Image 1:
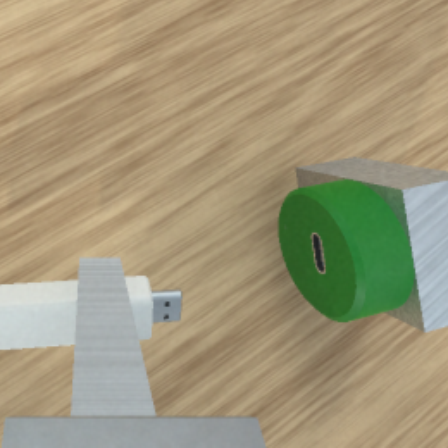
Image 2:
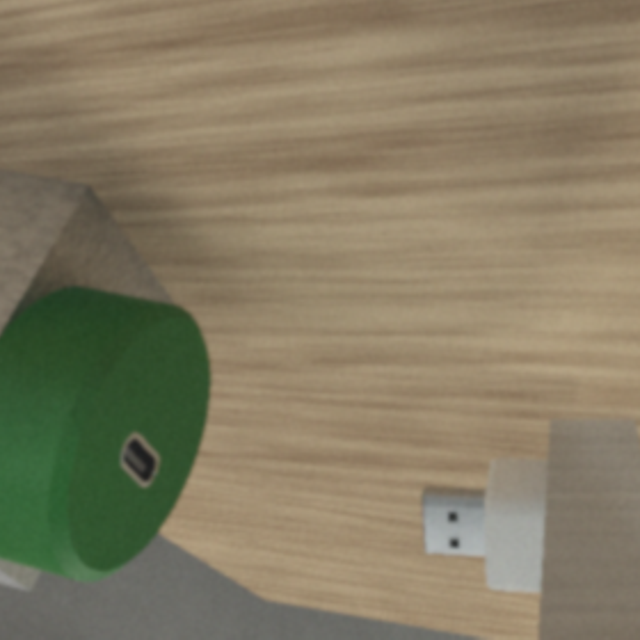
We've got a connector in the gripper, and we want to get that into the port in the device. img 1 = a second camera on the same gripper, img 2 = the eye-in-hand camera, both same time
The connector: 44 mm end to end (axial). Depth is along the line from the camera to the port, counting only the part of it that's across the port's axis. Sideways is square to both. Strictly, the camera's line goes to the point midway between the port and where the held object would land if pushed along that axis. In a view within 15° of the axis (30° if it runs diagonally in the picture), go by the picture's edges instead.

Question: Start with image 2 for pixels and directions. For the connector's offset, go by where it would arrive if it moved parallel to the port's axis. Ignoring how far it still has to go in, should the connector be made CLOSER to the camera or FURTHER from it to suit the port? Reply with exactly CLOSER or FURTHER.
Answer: FURTHER

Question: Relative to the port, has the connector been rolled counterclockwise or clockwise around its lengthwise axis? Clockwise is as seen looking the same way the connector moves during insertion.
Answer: Clockwise

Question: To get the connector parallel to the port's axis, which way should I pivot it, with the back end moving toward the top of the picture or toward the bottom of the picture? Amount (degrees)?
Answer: 9.4° down

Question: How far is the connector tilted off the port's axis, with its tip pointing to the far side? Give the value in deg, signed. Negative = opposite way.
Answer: -7.2
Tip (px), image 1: (180, 304)
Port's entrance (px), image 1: (318, 253)
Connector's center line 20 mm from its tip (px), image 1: (90, 310)
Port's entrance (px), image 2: (139, 460)
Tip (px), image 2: (424, 519)
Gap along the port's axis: 37 mm
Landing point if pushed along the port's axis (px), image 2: (126, 447)
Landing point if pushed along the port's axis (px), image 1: (321, 271)

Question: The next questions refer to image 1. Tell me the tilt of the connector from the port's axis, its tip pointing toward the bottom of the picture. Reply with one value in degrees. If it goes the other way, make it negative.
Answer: 8.3

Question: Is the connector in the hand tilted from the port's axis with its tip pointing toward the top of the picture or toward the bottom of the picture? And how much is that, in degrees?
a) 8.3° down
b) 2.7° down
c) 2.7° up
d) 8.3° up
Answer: a
